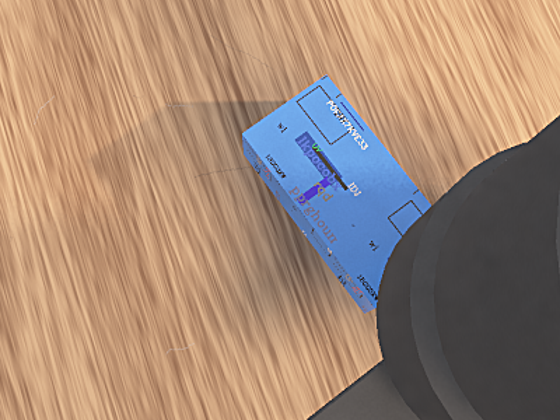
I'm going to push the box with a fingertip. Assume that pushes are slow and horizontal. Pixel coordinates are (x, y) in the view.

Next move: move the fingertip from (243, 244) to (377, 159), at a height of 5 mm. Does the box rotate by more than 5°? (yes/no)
yes
